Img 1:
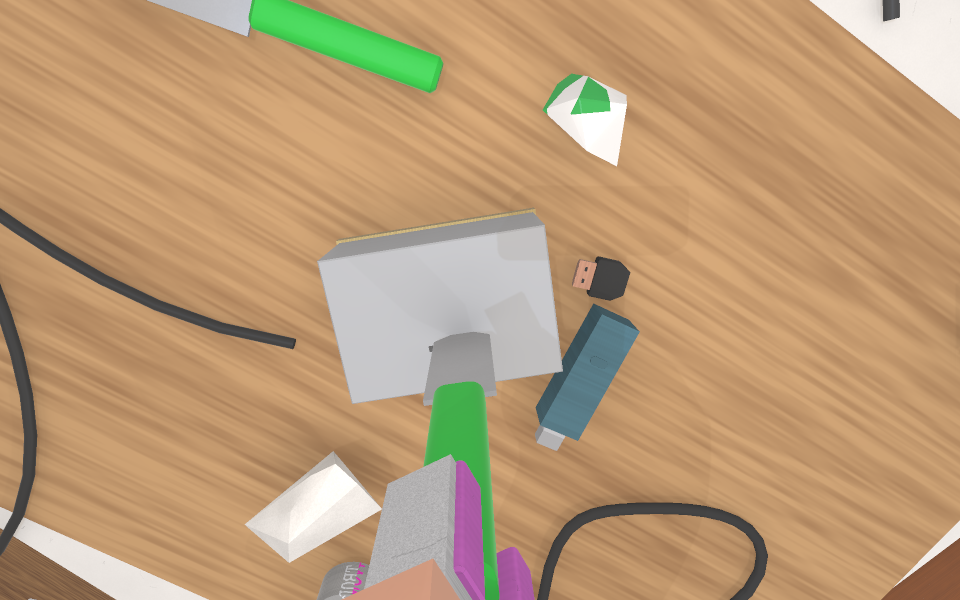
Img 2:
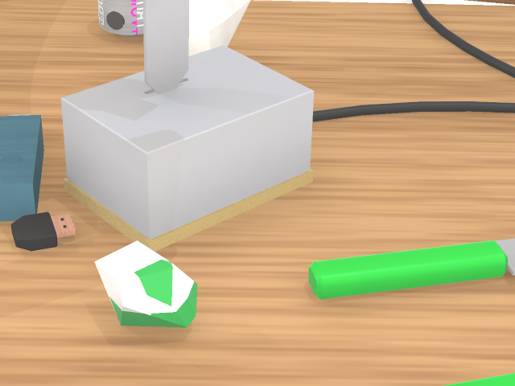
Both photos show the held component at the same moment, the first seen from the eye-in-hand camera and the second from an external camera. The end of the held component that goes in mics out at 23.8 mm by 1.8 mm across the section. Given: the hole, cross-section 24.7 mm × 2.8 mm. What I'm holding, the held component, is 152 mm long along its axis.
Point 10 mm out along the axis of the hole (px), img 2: (166, 66)
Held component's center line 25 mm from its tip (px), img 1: (461, 353)
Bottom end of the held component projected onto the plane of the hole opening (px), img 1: (462, 334)
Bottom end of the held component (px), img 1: (462, 334)
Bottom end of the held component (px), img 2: (166, 90)
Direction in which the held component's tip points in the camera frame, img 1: [-0.02, -0.26, 0.97]
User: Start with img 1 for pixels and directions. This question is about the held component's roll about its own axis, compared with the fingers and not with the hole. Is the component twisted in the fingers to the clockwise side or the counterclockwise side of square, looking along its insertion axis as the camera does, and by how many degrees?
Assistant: the clockwise side, 19.0 degrees
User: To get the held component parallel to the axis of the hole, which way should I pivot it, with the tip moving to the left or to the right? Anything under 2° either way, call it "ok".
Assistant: ok
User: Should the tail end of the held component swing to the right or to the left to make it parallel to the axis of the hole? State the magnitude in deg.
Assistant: Right, 0.3°
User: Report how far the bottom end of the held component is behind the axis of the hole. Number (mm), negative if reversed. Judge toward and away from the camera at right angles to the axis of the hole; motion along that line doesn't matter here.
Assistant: -5.0
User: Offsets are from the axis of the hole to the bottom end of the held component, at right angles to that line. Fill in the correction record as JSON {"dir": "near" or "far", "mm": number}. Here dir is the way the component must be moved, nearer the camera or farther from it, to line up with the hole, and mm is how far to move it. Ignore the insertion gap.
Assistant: {"dir": "far", "mm": 5.0}
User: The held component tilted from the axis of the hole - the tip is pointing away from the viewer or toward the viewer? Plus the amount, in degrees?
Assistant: Away, 1.5°
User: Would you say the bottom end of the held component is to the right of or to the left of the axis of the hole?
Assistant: Right
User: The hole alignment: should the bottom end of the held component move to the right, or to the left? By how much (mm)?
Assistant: Left, 2.3 mm
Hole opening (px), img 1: (456, 344)
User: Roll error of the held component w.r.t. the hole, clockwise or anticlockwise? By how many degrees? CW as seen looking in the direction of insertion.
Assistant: Clockwise, 0.7°
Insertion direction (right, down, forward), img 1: [-0.02, -0.28, 0.96]
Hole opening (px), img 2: (166, 86)
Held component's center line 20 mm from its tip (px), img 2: (166, 51)
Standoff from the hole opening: 0.2 mm
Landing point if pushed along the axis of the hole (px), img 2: (166, 91)
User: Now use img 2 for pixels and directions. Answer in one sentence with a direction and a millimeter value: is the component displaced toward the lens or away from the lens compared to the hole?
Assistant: It is displaced 5.5 mm toward the lens.
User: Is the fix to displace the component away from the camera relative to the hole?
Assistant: Yes
